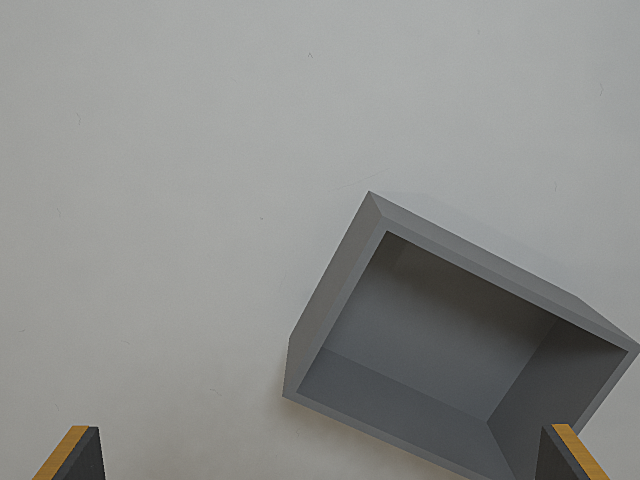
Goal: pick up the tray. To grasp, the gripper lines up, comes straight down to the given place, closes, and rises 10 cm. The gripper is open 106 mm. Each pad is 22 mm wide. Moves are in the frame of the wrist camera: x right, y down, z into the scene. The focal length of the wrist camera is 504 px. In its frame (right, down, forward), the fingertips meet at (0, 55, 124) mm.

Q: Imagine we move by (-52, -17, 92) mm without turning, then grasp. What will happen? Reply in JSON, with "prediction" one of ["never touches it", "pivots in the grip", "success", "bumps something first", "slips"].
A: {"prediction": "bumps something first"}
